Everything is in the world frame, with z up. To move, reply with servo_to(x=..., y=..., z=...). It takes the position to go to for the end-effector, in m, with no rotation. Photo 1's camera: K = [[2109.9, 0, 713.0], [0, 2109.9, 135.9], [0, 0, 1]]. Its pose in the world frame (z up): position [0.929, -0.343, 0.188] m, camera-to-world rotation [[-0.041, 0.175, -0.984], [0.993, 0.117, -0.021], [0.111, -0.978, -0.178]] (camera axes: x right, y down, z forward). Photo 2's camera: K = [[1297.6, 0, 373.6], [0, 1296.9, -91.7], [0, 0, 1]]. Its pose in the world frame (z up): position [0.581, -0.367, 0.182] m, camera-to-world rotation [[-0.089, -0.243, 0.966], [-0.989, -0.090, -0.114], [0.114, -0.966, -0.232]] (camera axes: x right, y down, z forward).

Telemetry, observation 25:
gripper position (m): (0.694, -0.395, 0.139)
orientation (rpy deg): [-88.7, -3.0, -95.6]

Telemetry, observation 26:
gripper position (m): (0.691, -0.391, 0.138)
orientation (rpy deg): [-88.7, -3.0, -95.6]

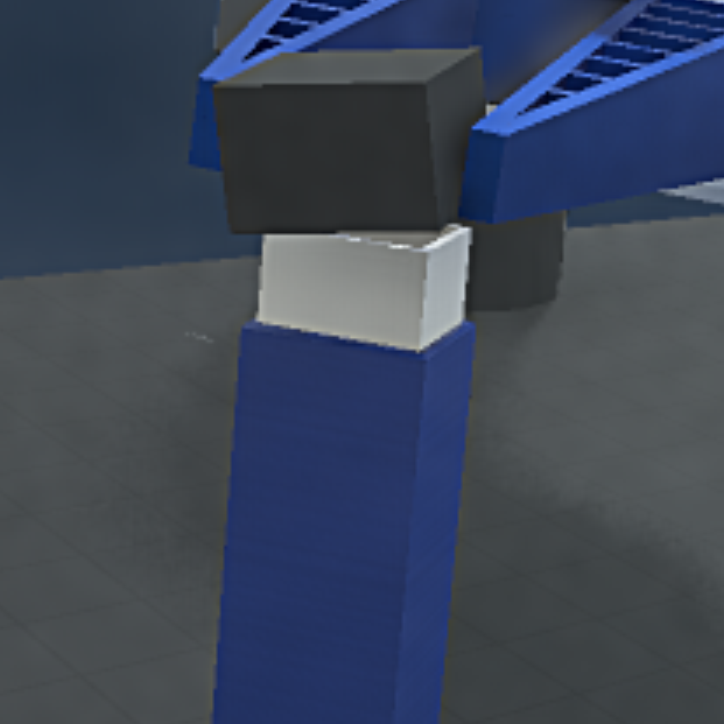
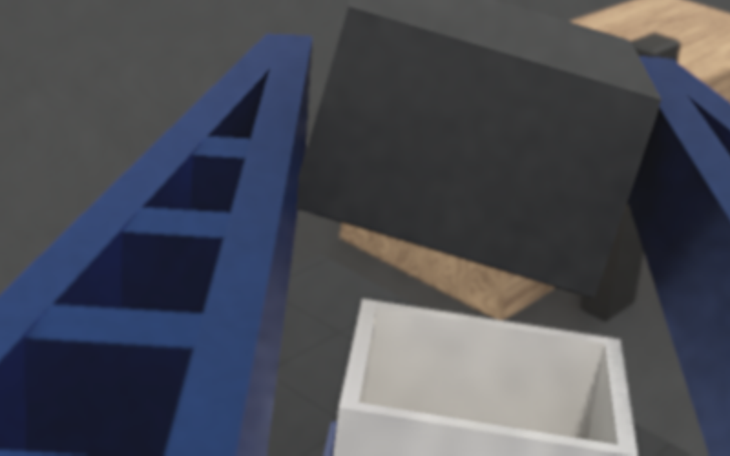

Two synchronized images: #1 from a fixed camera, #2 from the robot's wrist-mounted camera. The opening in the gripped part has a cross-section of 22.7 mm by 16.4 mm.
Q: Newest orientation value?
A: [-88.7, -3.0, -95.6]

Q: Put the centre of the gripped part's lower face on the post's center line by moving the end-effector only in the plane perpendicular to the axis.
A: servo_to(x=0.675, y=-0.393, z=0.138)

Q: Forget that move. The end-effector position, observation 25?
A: (0.694, -0.395, 0.139)
